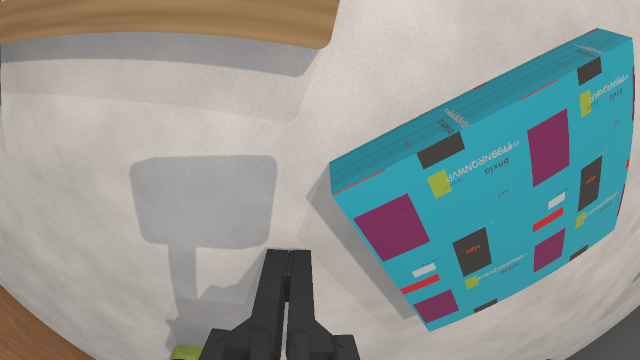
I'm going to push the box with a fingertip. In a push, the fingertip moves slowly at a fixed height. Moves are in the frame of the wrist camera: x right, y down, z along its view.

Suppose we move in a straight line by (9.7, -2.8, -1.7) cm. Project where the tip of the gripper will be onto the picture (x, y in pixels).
(495, 208)

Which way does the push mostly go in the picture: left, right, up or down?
right

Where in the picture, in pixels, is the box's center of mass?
(523, 206)

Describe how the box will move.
It slides along with almost no turn.
